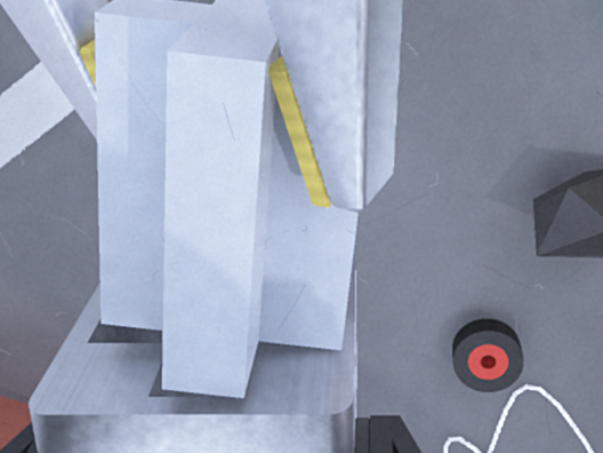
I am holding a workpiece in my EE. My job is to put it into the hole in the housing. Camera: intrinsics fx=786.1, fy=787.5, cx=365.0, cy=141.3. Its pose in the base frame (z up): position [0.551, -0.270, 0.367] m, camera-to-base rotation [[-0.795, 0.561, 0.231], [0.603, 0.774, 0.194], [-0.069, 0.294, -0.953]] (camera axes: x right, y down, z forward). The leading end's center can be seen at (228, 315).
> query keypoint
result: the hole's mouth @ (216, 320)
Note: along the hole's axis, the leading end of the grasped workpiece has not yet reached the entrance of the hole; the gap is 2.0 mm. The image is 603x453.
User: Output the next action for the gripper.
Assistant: Swing the workpiece's tail end 5.9° left and 2.9° away from the camera, pivoting on its leading end. Shift the workpiece 1.7 mm left and 2.3 mm away from the camera. Then push it straight in.

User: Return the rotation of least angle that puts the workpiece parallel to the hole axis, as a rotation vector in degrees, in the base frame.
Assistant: [1, 0, 6]

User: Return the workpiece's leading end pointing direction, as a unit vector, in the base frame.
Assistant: [0.69, 0.72, -0.09]

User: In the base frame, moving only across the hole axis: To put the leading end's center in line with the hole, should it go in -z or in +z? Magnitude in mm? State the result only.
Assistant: 1.7 mm -z

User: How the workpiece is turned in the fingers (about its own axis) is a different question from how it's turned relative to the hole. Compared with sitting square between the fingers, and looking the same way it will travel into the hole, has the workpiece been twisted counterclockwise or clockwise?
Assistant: counterclockwise

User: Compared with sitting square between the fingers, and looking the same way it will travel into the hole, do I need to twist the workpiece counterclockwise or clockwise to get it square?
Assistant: clockwise

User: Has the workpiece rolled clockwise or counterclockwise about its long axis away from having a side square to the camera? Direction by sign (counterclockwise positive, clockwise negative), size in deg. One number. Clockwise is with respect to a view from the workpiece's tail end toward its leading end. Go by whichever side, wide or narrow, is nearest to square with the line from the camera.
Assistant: -9.1

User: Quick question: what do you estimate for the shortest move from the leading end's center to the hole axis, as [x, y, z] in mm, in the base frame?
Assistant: [1.7, -1.5, -1.7]
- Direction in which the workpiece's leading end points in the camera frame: [-0.11, 0.92, 0.38]
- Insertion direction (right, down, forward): [0.00, 0.93, 0.36]
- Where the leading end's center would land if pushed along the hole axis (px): (229, 328)
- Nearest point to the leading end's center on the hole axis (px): (215, 307)
